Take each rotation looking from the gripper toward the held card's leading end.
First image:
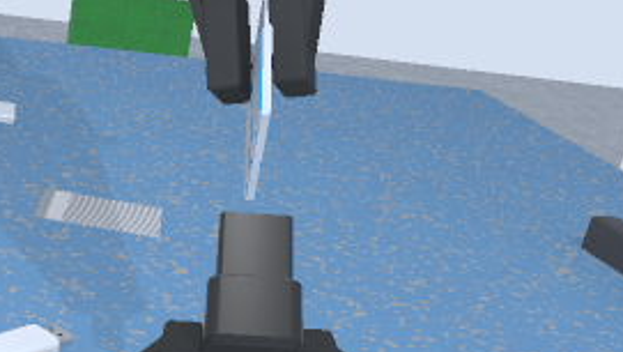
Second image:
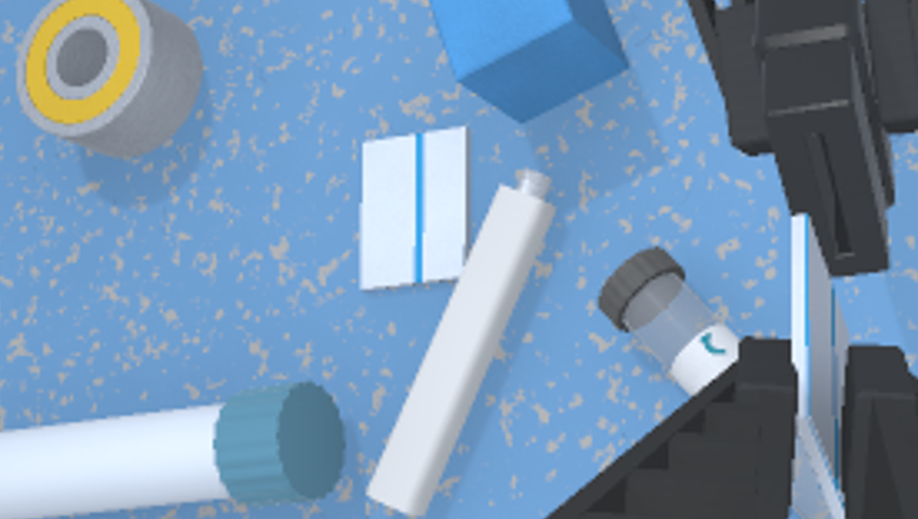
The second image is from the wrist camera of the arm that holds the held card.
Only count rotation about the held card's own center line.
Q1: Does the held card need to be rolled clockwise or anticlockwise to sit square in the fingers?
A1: clockwise
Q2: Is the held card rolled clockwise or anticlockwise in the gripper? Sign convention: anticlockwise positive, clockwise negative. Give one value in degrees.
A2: 18
